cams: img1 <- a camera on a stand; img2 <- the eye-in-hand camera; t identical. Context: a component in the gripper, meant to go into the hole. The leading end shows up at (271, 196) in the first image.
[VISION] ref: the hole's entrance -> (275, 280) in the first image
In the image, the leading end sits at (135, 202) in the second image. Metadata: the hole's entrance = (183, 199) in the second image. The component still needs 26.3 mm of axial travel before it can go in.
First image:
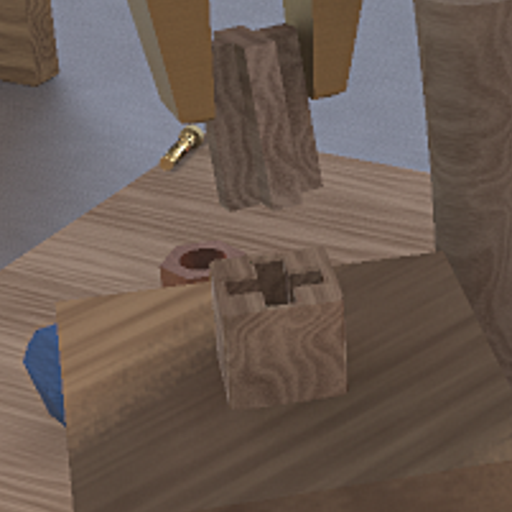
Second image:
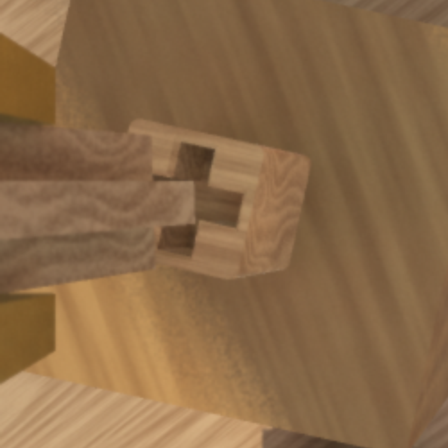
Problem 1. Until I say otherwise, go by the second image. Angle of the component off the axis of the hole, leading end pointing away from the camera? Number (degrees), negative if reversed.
-9
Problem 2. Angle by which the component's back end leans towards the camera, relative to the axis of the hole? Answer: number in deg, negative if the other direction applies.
-9
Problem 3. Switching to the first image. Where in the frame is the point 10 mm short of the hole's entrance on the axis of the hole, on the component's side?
(272, 244)
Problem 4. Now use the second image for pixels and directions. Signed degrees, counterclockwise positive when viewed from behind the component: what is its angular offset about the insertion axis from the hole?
+12
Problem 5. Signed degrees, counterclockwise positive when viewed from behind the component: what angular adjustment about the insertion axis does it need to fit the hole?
-12
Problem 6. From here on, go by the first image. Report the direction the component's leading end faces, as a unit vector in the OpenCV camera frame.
[0.12, 0.94, 0.32]
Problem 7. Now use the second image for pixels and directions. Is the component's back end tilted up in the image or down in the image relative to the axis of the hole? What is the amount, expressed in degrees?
down, 3°
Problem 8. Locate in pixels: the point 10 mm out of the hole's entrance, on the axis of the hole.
(155, 197)
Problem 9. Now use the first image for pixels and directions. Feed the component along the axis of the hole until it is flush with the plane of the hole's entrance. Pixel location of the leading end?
(279, 291)
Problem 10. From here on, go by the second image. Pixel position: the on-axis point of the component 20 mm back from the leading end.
(31, 206)
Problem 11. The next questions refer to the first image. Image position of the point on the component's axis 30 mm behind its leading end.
(250, 76)
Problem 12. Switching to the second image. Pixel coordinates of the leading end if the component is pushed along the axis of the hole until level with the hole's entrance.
(211, 204)
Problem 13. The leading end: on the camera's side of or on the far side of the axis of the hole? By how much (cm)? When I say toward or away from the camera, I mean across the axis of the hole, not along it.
camera's side, 0.61 cm
